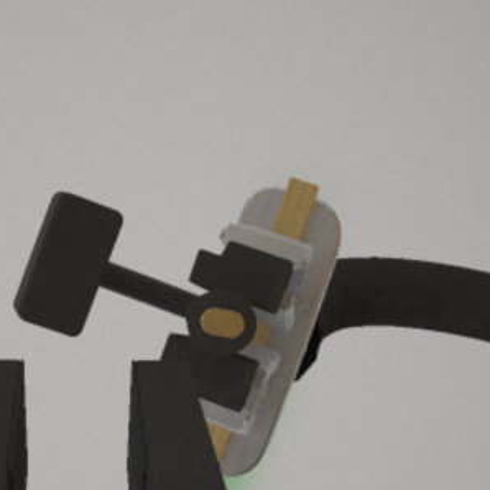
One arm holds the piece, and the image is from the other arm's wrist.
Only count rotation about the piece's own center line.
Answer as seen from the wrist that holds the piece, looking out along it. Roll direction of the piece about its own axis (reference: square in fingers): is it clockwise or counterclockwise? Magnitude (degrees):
Clockwise, 10 degrees

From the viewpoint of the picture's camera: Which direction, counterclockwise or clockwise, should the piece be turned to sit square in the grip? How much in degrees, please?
Clockwise, 10 degrees
